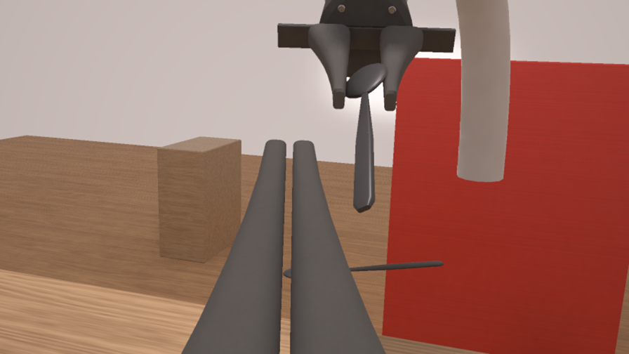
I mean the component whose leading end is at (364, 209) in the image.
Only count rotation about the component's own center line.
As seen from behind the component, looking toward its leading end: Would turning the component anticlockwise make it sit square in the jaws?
yes
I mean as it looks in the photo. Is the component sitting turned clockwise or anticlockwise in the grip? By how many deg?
anticlockwise, 30 degrees
